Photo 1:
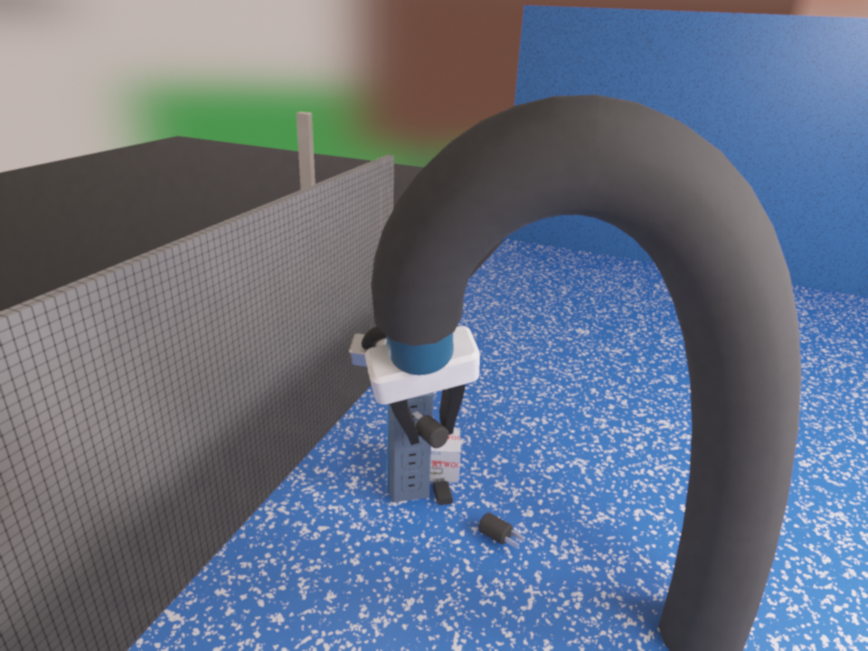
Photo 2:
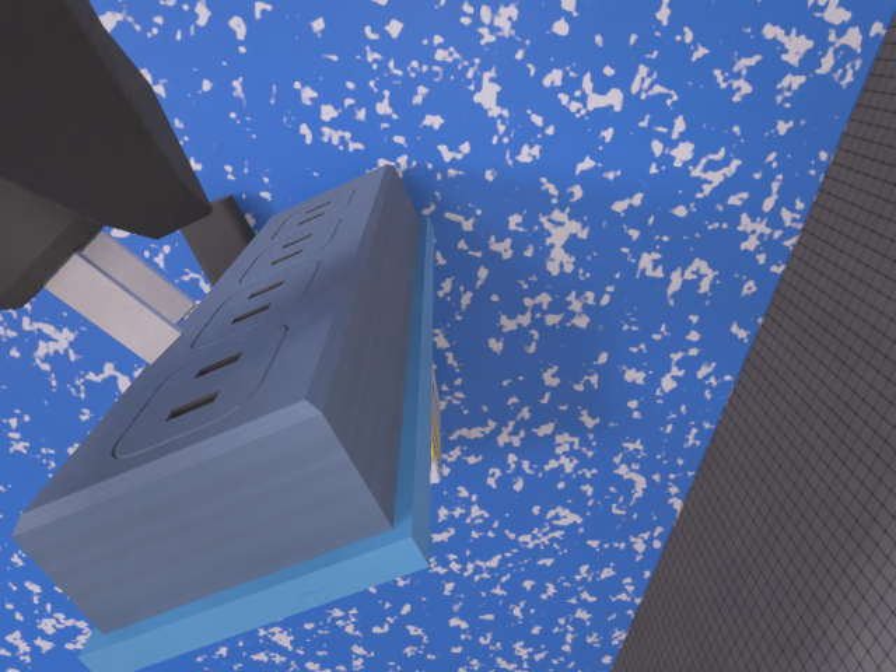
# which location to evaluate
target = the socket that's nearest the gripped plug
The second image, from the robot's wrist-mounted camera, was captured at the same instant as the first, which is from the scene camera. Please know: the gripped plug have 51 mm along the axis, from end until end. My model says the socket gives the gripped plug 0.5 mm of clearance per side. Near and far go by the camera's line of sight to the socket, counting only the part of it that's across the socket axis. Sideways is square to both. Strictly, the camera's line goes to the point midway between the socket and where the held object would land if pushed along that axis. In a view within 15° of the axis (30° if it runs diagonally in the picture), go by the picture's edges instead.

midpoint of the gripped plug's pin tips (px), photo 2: (176, 332)
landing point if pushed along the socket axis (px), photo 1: (413, 412)
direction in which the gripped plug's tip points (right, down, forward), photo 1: [-0.53, -0.32, 0.78]
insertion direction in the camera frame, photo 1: [-0.24, -0.45, 0.86]
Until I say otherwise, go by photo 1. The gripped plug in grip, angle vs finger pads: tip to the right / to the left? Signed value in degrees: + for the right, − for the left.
-19
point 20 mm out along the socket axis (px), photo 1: (417, 421)
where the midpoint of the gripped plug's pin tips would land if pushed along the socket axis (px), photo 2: (208, 379)
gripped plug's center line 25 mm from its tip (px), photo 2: (23, 216)
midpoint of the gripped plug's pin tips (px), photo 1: (415, 417)
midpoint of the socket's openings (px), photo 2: (206, 384)
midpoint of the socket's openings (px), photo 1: (413, 411)
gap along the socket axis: 8.7 mm
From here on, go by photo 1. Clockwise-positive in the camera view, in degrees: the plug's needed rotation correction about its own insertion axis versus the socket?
11°
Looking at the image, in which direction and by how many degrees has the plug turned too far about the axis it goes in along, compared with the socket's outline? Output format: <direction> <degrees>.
counterclockwise 11
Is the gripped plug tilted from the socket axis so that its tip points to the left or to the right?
left
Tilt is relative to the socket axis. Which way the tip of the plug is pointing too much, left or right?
It points too much to the left.
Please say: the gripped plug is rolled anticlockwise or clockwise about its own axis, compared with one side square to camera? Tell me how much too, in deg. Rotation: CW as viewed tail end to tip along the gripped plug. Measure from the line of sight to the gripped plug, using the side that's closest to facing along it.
clockwise, 30°
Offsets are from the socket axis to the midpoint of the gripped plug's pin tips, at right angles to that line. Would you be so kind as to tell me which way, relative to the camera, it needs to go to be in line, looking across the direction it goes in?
Toward the camera
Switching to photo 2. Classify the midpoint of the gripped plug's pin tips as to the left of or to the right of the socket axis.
right
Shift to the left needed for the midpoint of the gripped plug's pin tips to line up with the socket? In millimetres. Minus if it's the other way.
0.7
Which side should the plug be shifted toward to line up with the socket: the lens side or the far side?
the lens side
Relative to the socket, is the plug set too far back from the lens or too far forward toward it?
Too far back from the lens, 1.8 mm.
